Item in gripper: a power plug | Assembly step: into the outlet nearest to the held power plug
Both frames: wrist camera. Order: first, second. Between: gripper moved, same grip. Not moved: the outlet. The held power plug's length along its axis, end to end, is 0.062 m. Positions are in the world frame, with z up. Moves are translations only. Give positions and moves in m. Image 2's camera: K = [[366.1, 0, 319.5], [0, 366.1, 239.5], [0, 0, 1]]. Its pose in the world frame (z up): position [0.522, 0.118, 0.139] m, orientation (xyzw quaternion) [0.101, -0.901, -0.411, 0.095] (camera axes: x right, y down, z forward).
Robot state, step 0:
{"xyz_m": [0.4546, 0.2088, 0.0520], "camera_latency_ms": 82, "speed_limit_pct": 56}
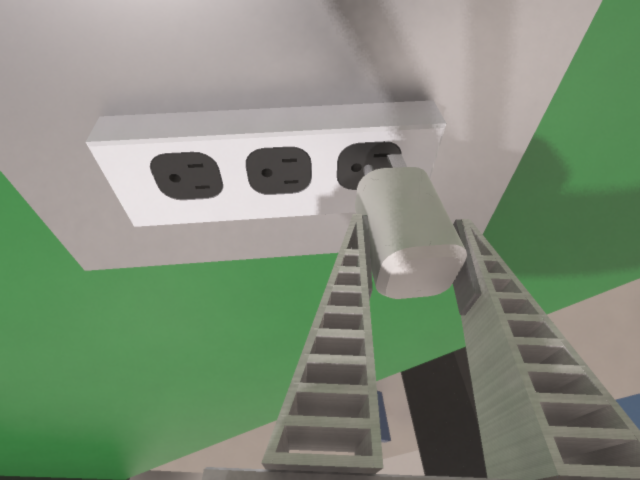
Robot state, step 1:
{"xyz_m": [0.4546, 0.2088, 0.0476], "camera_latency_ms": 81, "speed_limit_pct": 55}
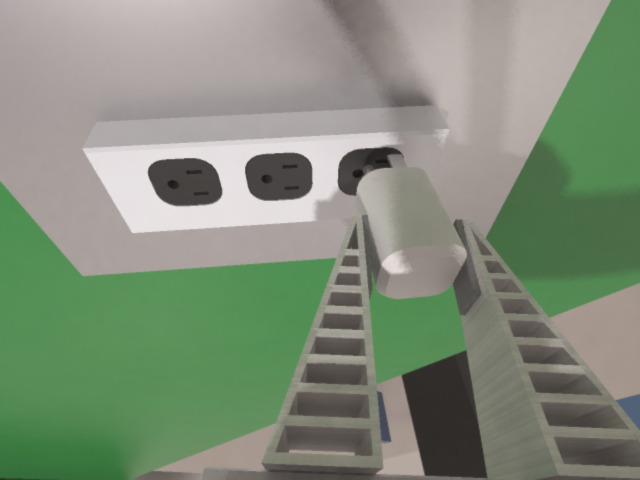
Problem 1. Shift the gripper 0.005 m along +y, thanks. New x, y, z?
[0.4546, 0.2138, 0.0476]
